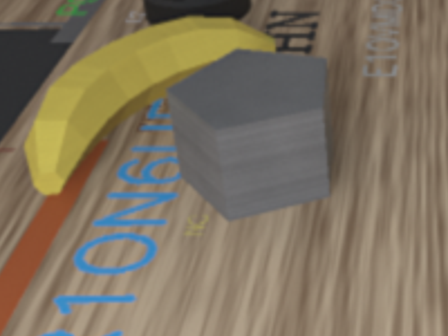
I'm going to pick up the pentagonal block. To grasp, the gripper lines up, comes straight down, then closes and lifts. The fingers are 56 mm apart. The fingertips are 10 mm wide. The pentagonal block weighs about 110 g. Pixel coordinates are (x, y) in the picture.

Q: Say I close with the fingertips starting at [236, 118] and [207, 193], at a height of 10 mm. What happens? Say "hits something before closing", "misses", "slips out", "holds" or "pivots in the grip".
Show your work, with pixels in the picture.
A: Way in: a finger hits the pentagonal block at [212, 125].
Answer: hits something before closing
